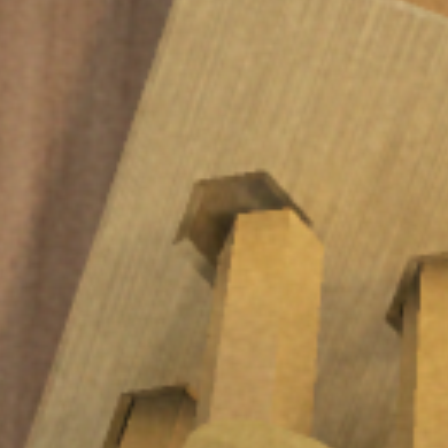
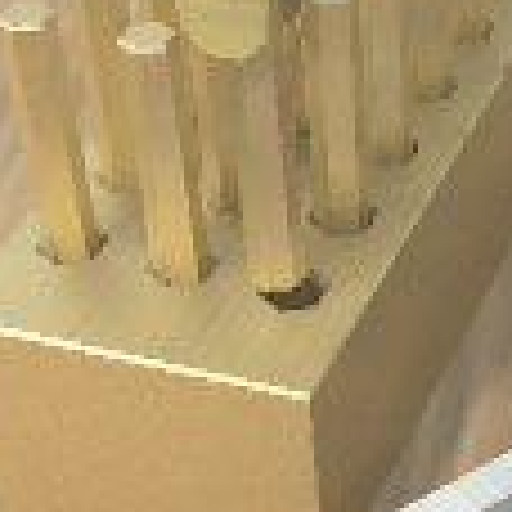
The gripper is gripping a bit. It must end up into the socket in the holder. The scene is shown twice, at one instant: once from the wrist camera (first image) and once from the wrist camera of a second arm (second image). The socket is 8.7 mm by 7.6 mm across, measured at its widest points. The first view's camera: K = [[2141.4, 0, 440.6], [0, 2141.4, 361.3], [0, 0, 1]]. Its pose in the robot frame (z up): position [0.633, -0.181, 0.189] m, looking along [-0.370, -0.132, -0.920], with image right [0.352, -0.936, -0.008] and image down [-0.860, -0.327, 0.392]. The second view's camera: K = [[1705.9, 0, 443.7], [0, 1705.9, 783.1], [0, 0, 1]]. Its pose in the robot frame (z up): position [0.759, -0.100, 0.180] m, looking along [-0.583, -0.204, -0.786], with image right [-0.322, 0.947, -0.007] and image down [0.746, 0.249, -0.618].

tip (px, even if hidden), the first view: (271, 247)
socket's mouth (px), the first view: (242, 234)
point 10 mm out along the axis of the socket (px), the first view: (229, 281)
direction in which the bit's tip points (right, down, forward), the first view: [-0.01, -0.55, 0.84]
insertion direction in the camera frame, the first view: [0.01, -0.39, 0.92]
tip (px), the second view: (278, 282)
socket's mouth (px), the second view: (294, 289)
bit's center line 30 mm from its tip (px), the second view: (255, 59)
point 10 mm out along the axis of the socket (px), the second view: (289, 226)
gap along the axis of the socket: 1 mm
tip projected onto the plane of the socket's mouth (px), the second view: (278, 285)
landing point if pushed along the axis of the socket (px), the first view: (272, 245)
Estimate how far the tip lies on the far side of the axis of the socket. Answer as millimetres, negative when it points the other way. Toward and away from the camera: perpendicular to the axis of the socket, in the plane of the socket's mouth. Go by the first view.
0
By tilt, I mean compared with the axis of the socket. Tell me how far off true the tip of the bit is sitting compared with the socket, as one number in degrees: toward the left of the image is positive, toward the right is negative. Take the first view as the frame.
4°
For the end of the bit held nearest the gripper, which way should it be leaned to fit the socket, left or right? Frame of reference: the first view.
left
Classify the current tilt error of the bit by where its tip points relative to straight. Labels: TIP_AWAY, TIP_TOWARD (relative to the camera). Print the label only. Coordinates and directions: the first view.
TIP_TOWARD
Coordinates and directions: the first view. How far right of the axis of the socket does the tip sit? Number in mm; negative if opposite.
+2
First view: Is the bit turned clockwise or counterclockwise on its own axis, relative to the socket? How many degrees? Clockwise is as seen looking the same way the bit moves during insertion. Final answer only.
clockwise, 3°
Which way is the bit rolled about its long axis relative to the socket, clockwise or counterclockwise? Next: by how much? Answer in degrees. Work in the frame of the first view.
clockwise, 3°
